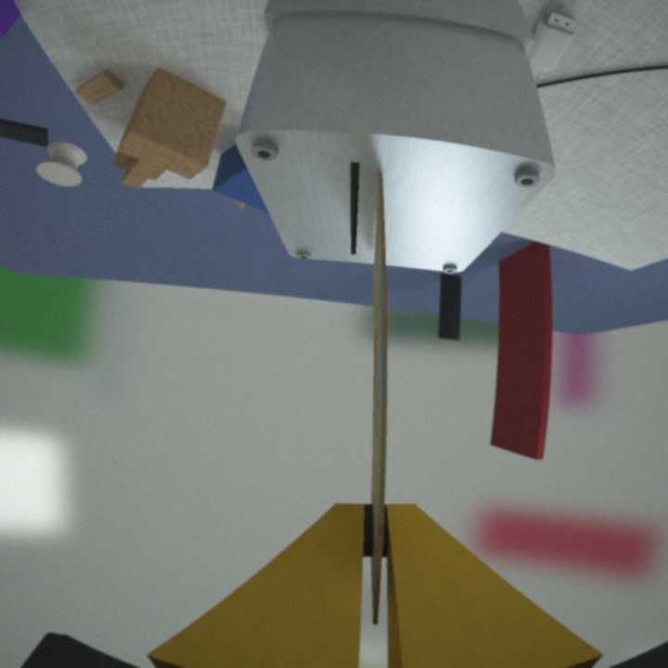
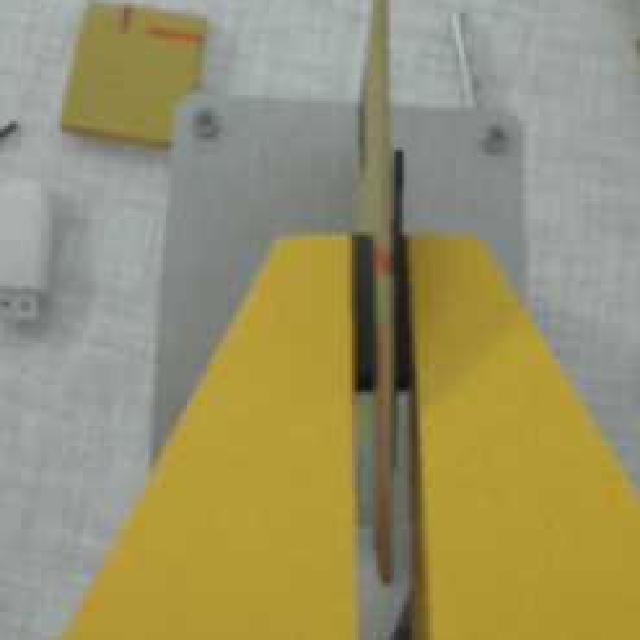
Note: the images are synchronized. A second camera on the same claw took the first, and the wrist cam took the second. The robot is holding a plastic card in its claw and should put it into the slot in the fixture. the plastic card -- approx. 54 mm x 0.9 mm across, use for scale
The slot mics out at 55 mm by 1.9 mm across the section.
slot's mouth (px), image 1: (354, 220)
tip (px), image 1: (377, 233)
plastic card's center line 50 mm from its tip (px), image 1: (377, 428)
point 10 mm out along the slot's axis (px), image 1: (350, 255)
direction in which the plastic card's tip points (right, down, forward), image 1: [0.02, -0.98, 0.21]
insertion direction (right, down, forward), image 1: [0.09, -0.99, 0.12]
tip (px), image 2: (358, 290)
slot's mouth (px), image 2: (395, 307)
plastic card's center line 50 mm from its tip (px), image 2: (370, 280)
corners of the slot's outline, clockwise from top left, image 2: (393, 151), (404, 152), (395, 466), (384, 466)
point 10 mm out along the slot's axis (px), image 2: (403, 301)
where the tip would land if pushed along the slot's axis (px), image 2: (357, 291)
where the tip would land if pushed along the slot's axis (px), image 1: (377, 225)

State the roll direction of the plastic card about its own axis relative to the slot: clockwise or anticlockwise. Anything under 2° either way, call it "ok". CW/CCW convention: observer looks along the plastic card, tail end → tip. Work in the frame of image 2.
anticlockwise

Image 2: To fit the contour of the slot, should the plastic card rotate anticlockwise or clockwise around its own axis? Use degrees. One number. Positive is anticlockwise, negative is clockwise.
-2.4

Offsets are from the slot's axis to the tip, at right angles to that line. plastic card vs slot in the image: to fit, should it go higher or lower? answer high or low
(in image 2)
low

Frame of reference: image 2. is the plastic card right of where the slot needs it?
no

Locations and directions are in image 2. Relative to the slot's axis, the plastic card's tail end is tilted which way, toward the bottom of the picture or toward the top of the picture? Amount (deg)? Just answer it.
down, 4.6°

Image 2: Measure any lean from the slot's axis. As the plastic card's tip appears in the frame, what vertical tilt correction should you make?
Tip tilted down

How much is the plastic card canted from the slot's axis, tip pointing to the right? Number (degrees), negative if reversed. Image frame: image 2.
4.4

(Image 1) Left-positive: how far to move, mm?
6.4 mm
